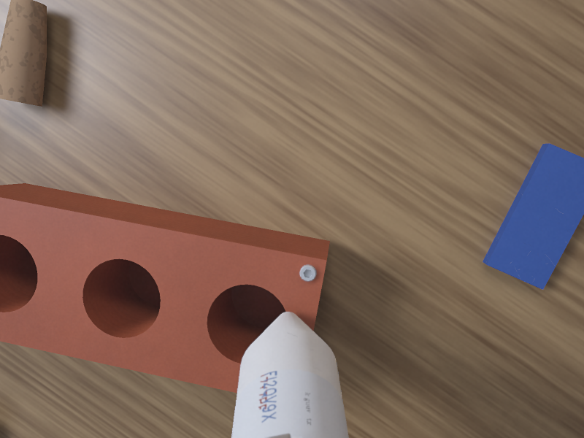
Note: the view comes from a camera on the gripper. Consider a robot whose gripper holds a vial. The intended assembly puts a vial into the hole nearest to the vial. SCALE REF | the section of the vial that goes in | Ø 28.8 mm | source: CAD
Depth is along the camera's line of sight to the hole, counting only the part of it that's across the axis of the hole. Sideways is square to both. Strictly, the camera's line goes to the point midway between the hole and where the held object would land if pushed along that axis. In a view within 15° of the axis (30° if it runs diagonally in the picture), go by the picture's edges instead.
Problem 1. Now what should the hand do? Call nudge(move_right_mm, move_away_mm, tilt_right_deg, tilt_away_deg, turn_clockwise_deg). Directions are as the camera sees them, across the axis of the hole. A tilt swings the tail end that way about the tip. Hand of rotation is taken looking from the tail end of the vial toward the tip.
nudge(-12.3, 8.9, -12, -11, 0)
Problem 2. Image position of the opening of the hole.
[247, 324]
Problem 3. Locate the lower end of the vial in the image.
[288, 320]
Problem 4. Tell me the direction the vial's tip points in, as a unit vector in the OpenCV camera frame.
[-0.02, -0.37, 0.93]
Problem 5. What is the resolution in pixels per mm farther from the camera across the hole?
2.7
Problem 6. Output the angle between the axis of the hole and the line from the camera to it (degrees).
22
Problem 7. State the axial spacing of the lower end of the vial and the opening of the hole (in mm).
3
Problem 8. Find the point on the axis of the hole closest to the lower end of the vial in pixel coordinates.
[245, 327]
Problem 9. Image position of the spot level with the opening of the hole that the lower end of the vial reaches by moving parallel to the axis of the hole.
[288, 317]
